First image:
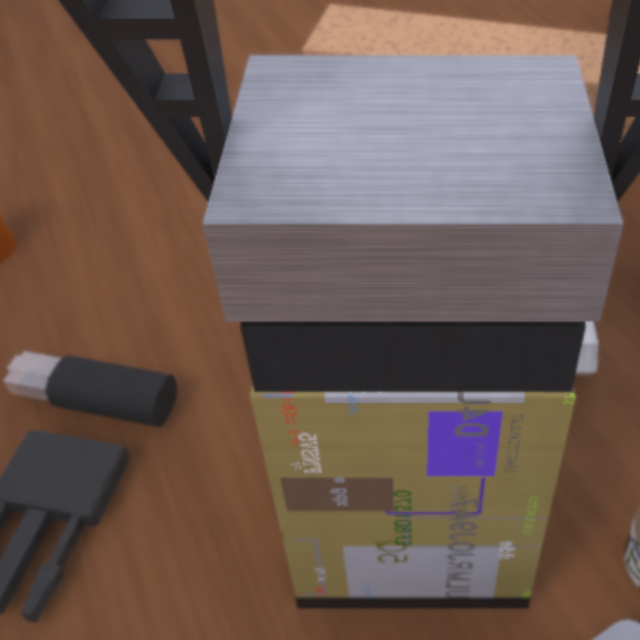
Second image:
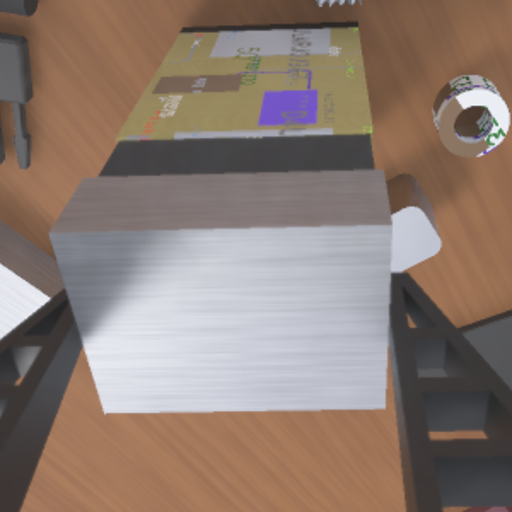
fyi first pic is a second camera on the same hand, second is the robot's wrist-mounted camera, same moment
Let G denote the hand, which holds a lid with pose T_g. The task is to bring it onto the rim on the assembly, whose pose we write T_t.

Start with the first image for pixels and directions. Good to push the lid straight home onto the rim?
Yes. It's lined up and straight, so push it straight on.

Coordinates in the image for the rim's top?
[413, 237]

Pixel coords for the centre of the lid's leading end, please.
[412, 225]

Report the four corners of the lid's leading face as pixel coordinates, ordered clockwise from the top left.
[264, 148], [561, 148], [599, 322], [226, 322]

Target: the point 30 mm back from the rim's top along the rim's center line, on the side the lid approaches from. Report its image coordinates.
[413, 105]

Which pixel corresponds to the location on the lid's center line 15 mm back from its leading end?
[412, 163]

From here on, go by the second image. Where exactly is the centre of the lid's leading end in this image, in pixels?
[243, 266]

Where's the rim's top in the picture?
[245, 259]

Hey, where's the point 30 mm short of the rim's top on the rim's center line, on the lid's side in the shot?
[230, 344]

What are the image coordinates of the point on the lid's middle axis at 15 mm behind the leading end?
[236, 306]

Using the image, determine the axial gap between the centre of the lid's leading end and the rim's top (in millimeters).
3 mm

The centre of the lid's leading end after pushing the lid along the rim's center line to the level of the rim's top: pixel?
[244, 259]

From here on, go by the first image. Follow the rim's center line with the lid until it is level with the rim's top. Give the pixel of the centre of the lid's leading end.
[412, 237]

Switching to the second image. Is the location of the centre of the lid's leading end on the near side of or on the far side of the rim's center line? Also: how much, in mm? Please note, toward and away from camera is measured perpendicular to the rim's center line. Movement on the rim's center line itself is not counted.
0 mm
